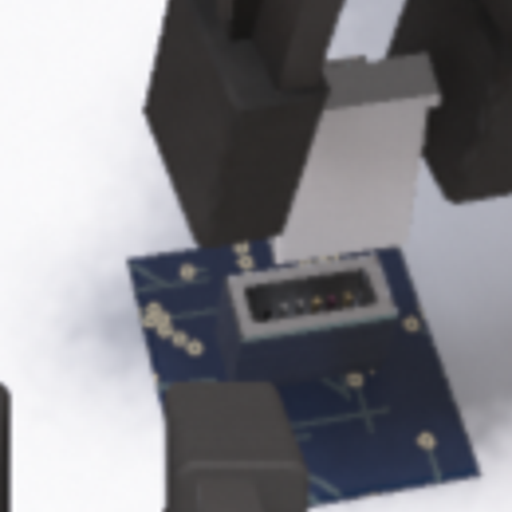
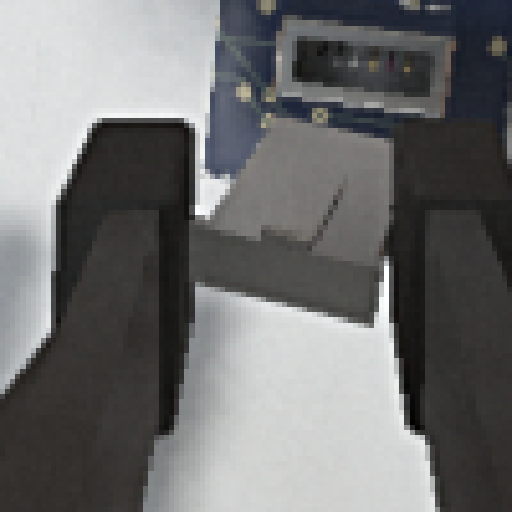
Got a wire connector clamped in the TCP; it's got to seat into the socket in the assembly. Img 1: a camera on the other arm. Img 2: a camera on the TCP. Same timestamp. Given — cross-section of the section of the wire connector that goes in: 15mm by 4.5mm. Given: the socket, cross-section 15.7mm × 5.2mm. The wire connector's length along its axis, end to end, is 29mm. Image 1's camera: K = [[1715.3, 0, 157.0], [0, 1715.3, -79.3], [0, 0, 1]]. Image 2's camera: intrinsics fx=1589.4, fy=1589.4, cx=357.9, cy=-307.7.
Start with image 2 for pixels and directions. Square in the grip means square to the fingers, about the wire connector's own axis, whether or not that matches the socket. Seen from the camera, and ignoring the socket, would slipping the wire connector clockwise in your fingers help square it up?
No
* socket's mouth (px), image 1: (310, 295)
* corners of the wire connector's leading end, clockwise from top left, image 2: (277, 114), (421, 147), (414, 189), (270, 156)
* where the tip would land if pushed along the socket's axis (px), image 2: (357, 100)
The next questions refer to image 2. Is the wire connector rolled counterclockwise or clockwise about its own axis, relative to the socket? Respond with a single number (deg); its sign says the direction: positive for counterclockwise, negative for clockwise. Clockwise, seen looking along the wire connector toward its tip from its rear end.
-3
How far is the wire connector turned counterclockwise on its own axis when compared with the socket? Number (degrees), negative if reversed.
-3
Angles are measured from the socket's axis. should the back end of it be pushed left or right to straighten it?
right
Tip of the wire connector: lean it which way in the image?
Left
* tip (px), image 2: (345, 151)
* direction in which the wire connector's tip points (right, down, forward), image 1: [0.04, 0.65, 0.76]
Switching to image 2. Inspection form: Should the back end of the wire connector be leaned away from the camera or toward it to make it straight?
The back end should be leaned 3° toward the camera.
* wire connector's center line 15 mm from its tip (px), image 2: (315, 208)
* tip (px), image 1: (337, 237)
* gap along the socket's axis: 18.1 mm
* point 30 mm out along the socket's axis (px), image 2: (342, 154)
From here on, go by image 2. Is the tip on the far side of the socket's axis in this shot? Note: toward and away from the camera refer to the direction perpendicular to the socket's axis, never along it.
yes
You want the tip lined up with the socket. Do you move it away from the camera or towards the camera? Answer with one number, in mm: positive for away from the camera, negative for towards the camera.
-3.7
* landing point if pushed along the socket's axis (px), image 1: (317, 322)
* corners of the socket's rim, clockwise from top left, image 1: (242, 286), (366, 267), (379, 304), (252, 324)
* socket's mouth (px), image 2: (362, 67)
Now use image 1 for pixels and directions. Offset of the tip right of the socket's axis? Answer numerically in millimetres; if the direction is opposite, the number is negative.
+1.5
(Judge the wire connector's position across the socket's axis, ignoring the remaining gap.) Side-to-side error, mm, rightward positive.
1.5 mm
